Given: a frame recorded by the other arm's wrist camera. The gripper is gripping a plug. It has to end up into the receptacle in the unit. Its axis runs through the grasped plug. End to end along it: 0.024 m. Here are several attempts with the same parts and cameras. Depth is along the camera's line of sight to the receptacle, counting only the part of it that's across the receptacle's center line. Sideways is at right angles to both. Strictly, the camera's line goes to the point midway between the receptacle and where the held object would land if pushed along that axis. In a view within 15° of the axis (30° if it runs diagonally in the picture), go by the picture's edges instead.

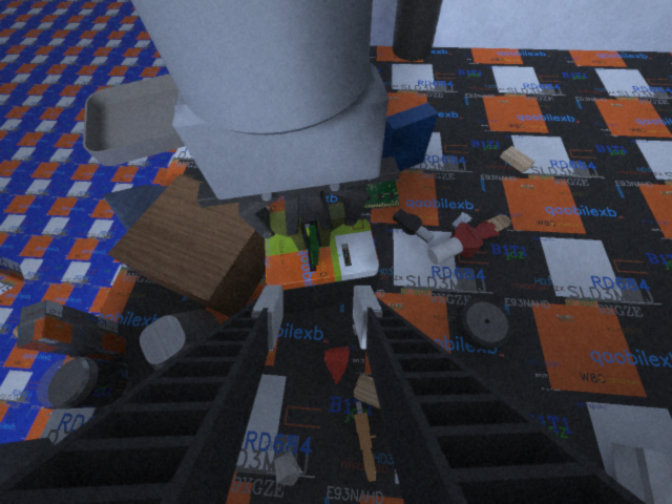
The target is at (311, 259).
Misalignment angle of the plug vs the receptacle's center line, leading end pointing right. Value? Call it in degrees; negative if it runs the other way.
-6

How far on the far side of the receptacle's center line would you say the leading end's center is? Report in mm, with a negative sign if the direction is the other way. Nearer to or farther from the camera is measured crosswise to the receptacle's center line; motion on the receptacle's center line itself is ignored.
1

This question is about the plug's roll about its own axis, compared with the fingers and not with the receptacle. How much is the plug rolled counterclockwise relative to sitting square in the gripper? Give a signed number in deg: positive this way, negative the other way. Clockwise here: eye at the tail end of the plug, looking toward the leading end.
0

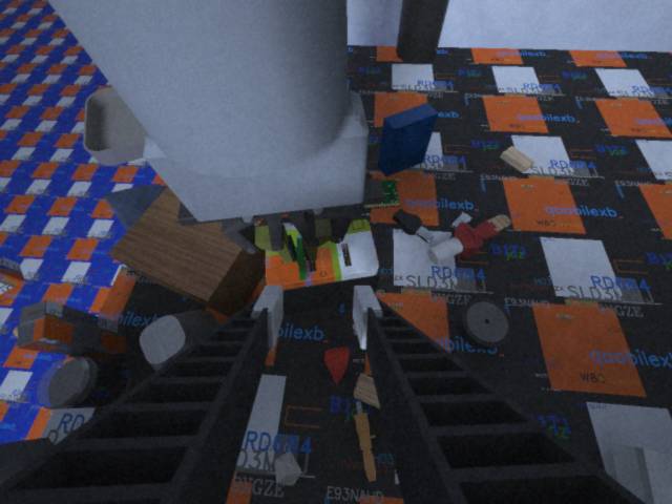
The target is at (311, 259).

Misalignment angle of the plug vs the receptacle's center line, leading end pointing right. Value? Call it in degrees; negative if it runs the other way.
-7

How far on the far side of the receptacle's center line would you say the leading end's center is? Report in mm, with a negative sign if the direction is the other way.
-7

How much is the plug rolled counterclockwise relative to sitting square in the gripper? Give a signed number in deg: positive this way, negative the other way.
0

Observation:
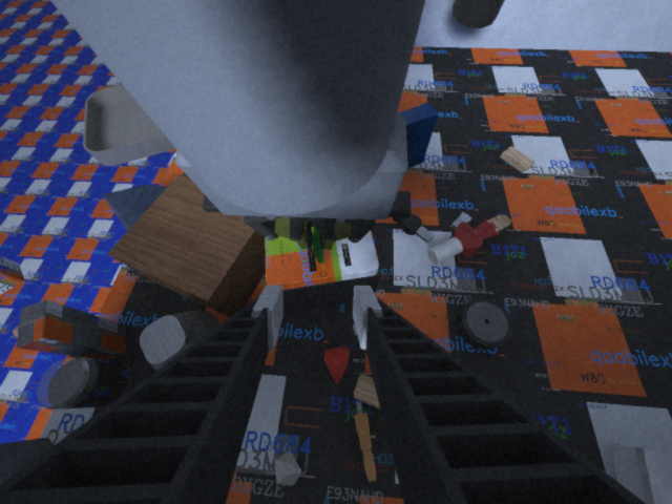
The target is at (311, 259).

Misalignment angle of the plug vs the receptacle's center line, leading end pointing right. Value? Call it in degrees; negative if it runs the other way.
4

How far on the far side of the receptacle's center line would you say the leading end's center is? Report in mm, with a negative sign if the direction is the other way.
3

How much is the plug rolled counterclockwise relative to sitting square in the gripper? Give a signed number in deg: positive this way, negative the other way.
3

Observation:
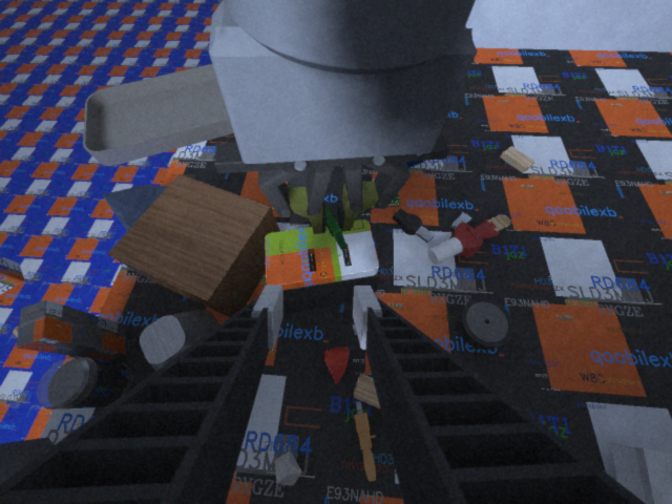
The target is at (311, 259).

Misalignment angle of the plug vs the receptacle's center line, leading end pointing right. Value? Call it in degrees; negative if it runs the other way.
9

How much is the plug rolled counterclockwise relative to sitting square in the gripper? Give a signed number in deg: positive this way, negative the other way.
18

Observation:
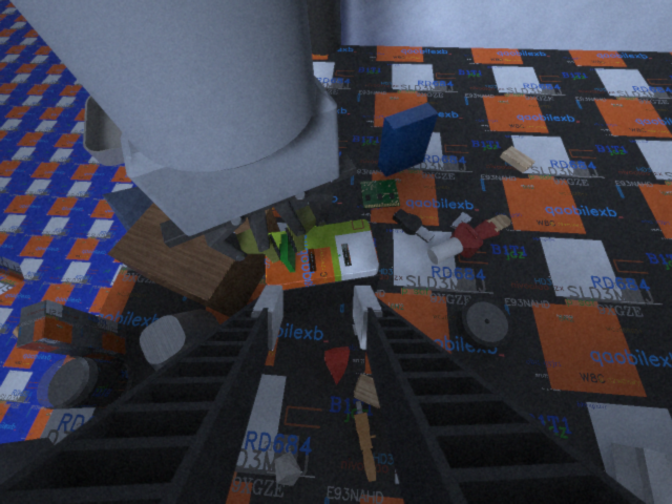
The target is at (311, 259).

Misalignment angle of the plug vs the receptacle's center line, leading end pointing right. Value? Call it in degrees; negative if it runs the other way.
4

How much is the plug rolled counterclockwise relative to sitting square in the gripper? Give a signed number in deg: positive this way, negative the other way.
-22

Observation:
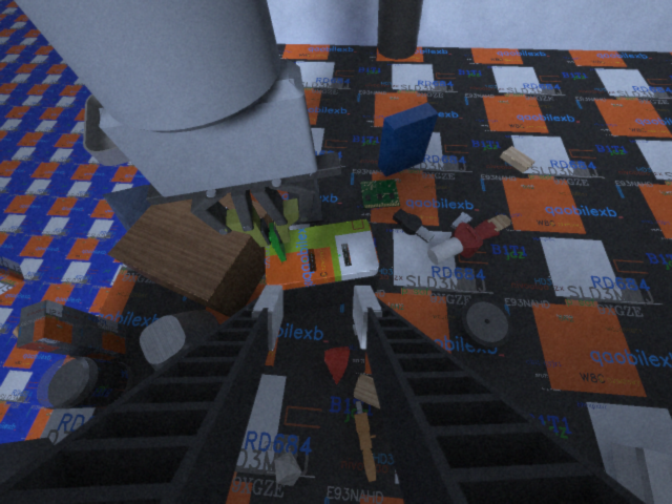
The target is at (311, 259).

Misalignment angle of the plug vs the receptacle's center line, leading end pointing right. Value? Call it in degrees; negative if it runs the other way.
1

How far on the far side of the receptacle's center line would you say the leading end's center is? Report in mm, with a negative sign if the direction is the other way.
15

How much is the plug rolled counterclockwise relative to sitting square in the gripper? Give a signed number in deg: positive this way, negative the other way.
5

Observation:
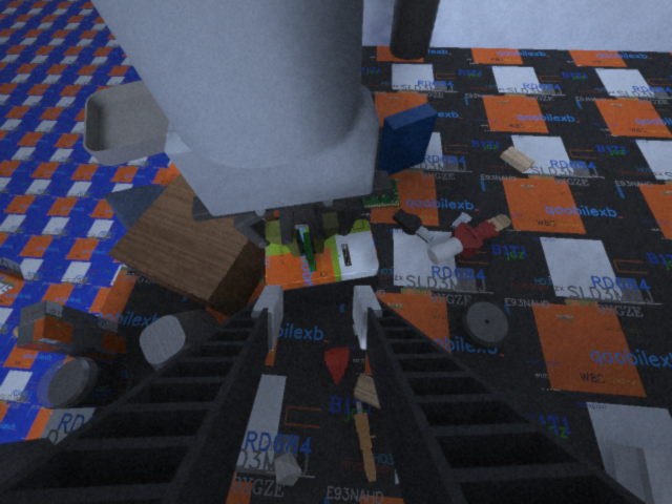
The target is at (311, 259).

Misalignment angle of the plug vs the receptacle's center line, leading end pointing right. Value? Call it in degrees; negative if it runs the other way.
0

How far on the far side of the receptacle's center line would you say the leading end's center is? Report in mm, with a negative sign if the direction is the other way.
0

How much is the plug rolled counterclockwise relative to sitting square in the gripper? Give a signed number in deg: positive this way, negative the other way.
0

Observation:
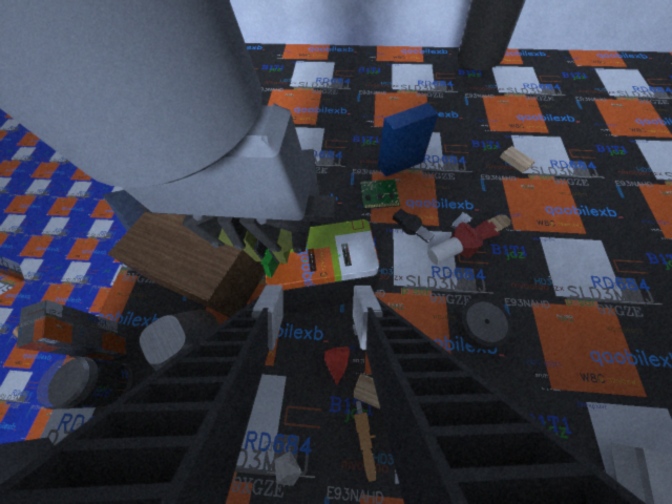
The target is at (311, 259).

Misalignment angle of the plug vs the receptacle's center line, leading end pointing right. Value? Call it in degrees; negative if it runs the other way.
-7

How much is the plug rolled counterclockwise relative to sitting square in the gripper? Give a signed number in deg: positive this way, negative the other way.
-13
